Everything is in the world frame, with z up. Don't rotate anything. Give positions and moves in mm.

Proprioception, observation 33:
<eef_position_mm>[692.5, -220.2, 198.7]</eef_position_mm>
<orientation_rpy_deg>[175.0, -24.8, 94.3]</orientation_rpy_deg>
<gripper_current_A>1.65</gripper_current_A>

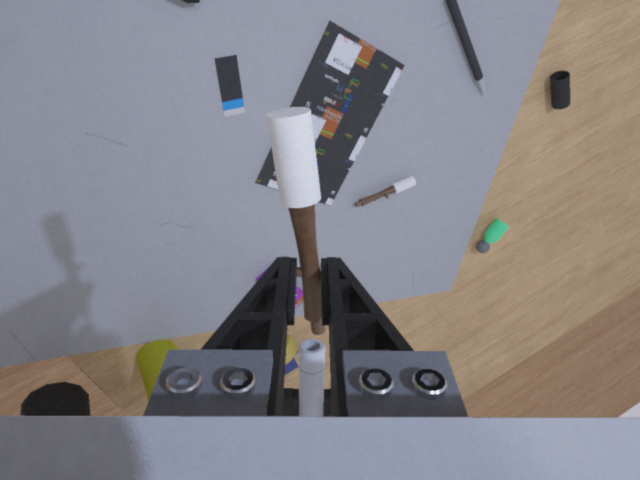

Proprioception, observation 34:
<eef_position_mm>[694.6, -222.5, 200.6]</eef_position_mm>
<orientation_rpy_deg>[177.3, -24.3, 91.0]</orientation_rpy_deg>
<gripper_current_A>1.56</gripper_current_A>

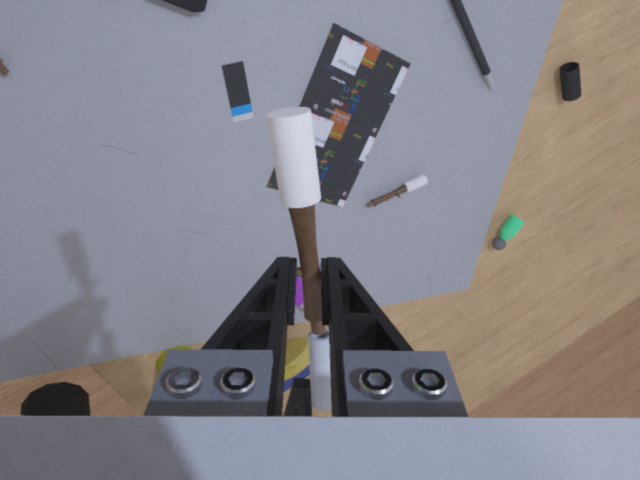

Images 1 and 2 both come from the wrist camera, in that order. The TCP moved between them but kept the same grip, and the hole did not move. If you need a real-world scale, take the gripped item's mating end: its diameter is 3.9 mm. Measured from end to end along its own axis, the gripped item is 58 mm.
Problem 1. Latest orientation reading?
[177.3, -24.3, 91.0]
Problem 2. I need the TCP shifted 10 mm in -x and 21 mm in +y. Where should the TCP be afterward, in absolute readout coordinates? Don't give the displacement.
[684.6, -201.5, 200.6]
